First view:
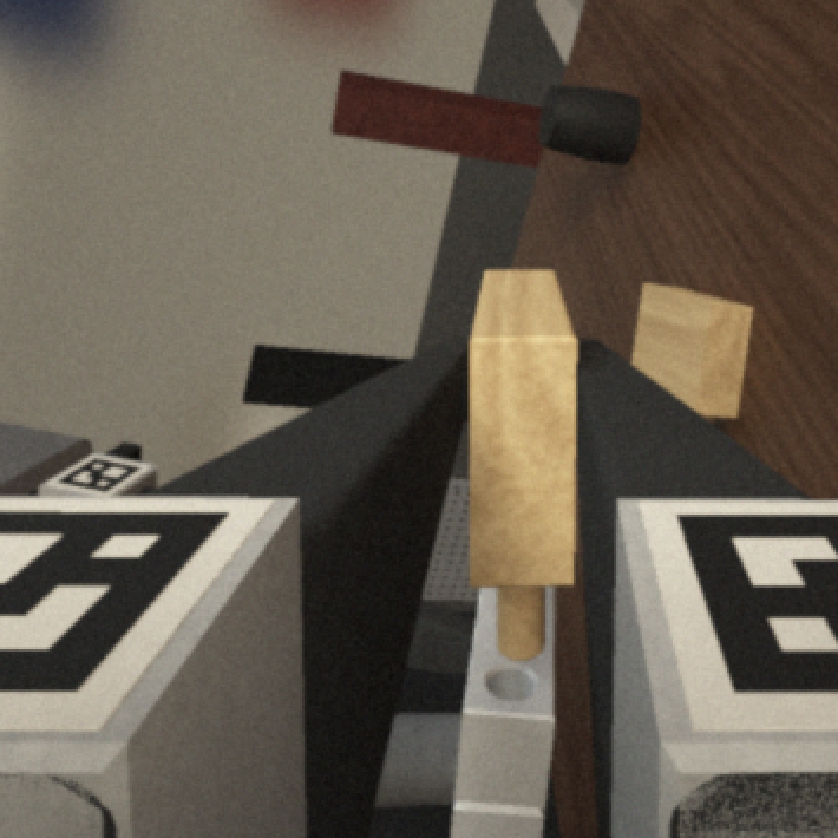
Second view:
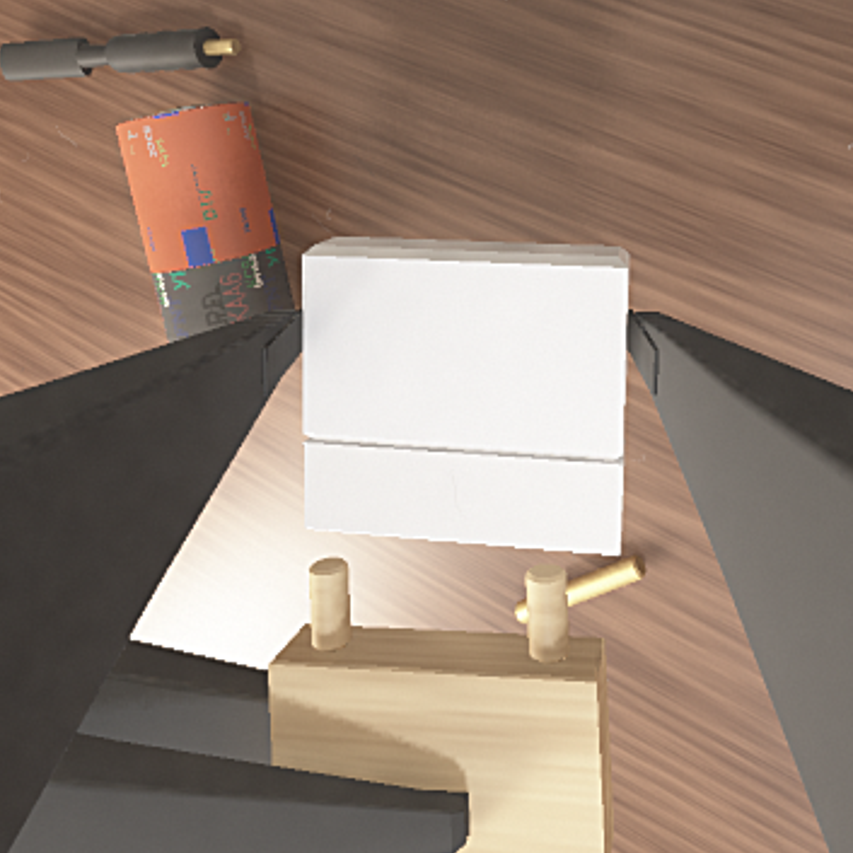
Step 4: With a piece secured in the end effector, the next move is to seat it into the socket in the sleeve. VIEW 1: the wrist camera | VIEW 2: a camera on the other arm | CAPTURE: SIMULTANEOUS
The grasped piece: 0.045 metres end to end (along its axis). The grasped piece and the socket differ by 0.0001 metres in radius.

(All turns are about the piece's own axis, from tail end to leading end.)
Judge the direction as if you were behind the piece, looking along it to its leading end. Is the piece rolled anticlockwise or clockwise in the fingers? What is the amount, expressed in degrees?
Anticlockwise, 3 degrees

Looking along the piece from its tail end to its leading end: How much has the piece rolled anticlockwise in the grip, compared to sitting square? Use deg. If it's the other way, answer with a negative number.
3

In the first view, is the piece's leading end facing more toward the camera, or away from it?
Away

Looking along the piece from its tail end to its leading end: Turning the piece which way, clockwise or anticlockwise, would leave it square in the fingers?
Clockwise

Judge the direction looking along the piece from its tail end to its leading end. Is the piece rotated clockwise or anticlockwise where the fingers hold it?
Anticlockwise
